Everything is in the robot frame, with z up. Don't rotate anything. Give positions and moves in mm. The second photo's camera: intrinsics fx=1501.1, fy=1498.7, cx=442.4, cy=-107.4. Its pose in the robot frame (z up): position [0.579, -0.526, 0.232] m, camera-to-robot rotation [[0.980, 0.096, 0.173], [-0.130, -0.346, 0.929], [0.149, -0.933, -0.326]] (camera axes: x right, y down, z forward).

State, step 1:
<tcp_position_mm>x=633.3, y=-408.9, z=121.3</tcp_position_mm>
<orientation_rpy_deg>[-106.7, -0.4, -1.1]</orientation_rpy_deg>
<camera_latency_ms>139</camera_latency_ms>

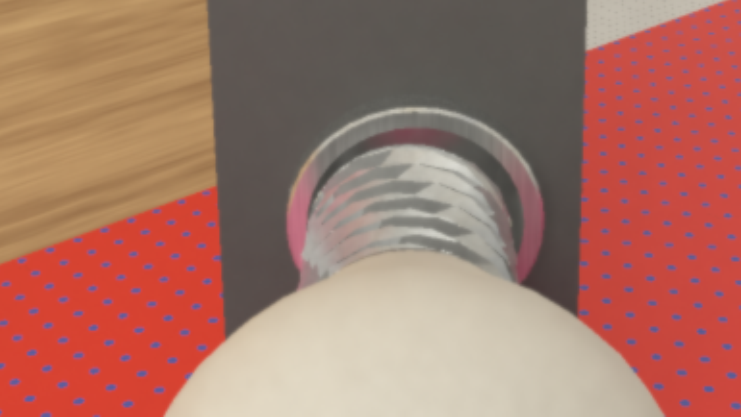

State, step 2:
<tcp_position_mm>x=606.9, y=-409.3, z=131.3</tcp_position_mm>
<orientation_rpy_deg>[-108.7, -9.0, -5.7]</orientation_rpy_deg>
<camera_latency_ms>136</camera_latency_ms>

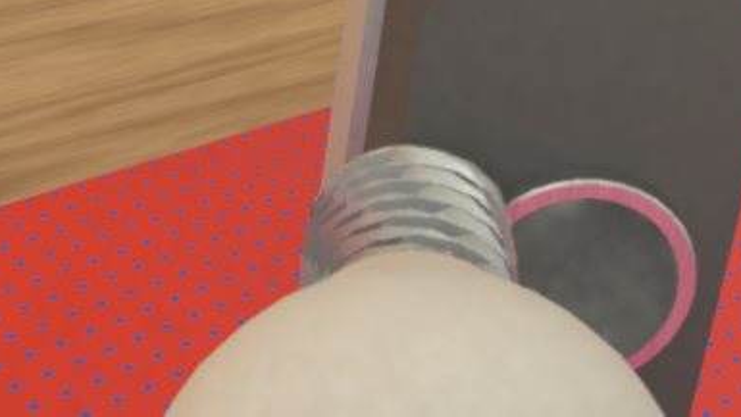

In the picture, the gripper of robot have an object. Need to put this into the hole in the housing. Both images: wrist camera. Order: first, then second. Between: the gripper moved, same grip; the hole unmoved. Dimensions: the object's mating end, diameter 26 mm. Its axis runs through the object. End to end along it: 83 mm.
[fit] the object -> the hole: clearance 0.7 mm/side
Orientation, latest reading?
[-108.7, -9.0, -5.7]
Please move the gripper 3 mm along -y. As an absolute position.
x=606.9, y=-412.3, z=131.3
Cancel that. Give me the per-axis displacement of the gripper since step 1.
x=-26.4, y=-0.4, z=10.0
